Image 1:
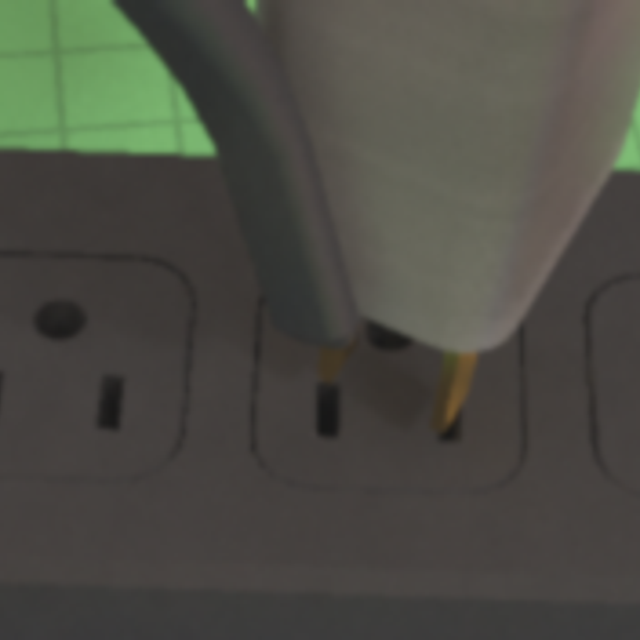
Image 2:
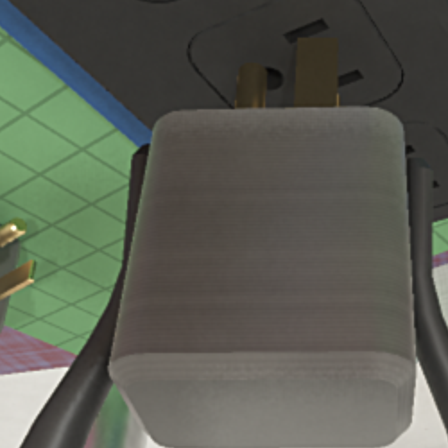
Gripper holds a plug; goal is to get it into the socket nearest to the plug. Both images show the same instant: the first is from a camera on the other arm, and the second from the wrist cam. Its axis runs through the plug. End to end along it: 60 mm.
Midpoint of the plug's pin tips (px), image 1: [414, 354]
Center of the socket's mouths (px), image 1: [389, 373]
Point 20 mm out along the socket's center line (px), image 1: [402, 217]
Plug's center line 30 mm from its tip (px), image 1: [458, 93]
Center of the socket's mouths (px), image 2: [297, 67]
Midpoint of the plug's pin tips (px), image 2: [288, 70]
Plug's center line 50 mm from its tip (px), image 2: [272, 342]
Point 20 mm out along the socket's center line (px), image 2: [296, 161]
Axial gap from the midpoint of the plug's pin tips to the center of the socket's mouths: 2.6 mm
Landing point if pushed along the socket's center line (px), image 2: [289, 58]
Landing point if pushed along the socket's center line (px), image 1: [412, 372]

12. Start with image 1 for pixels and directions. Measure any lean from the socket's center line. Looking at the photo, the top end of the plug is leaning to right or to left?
right

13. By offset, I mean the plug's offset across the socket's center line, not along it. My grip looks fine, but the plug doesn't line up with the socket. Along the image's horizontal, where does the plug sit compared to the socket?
To the right of it.

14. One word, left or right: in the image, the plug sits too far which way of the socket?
right

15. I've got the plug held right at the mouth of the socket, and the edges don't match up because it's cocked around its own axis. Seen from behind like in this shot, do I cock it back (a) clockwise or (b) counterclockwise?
b

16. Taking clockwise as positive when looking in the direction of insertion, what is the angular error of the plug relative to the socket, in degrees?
25°

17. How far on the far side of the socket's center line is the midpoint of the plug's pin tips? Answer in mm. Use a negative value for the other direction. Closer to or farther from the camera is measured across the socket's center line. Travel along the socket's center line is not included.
0.4
